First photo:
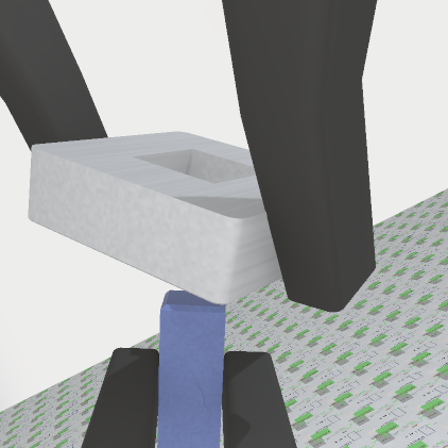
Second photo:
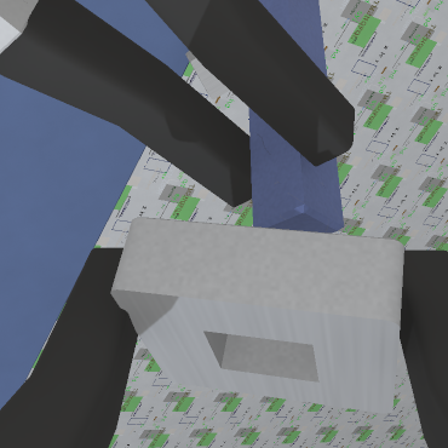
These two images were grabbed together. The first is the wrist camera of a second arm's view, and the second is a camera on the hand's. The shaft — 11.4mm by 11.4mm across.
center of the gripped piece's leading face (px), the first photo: (191, 233)
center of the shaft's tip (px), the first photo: (194, 297)
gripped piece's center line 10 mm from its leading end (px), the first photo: (201, 174)
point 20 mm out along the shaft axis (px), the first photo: (197, 187)
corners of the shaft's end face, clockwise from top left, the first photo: (169, 290), (220, 292), (220, 306), (165, 304)
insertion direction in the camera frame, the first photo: [-0.02, 0.97, 0.24]
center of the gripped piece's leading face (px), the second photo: (274, 287)
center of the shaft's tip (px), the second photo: (299, 230)
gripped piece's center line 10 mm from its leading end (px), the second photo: (265, 347)
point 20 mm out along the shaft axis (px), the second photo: (307, 342)
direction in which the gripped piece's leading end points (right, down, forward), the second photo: [0.20, -0.81, 0.55]
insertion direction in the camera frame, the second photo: [0.00, -0.84, 0.54]
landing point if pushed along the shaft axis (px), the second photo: (270, 213)
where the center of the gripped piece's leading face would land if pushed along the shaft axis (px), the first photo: (189, 311)
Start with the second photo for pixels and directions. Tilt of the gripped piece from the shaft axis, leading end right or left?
right
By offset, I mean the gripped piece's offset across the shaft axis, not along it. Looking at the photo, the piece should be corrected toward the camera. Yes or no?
No
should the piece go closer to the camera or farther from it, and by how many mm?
farther from the camera, 6.9 mm
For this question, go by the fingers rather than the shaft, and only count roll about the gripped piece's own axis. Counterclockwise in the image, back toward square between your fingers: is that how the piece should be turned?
No
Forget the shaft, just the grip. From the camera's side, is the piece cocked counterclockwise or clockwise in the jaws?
counterclockwise
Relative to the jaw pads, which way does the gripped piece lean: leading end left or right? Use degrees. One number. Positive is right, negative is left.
9
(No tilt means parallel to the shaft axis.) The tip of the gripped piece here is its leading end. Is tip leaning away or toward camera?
away
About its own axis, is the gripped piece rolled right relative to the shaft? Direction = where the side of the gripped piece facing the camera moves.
yes
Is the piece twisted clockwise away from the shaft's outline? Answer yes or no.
Yes
